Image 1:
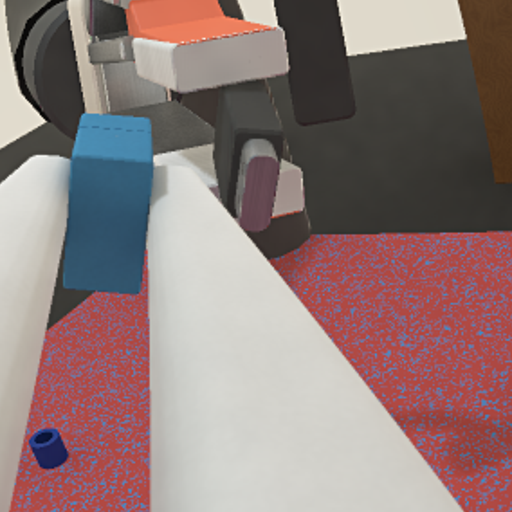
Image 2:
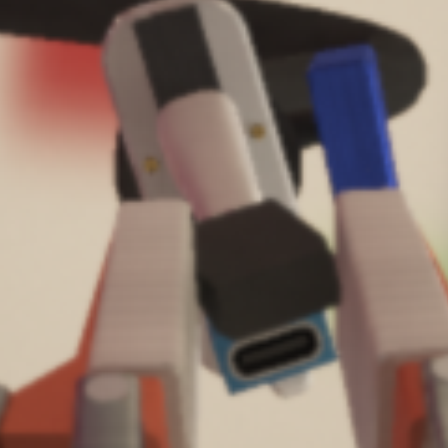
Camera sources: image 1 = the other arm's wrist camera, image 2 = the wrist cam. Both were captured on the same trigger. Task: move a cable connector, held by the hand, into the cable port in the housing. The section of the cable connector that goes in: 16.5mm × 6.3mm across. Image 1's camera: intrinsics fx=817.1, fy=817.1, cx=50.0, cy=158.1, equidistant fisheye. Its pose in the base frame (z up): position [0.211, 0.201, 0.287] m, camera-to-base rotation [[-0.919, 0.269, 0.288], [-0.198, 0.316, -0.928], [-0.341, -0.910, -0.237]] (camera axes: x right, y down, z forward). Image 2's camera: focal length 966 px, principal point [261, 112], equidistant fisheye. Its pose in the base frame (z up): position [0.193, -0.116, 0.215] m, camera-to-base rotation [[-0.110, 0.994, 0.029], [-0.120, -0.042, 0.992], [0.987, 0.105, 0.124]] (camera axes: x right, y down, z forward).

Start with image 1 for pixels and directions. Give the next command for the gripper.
Swing the cable connector's tail end 7° away from the camera, pivoting on its tip. Move the cable connector 26.3 mm left and 10.5 mm towards the camera. Then push it straight in.
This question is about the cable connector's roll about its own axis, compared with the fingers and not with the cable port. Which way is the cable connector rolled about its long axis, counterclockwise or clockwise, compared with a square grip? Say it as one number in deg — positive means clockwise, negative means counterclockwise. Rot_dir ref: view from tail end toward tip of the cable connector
-13
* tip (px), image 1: [258, 194]
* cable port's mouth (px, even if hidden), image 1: [111, 175]
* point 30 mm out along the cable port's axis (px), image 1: [115, 129]
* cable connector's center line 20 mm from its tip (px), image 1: [246, 150]
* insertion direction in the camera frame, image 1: [-0.10, 0.31, -0.94]
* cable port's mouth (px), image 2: [275, 351]
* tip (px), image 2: [220, 230]
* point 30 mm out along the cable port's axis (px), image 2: [302, 419]
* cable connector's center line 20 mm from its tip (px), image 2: [246, 258]
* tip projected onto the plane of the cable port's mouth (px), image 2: [217, 223]
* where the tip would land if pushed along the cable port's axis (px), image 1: [262, 203]
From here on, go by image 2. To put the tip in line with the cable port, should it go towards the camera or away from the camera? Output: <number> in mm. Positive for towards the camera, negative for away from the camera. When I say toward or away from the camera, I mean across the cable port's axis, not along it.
-28.3
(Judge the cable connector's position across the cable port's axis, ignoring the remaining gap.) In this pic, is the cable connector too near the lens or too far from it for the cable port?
Too near
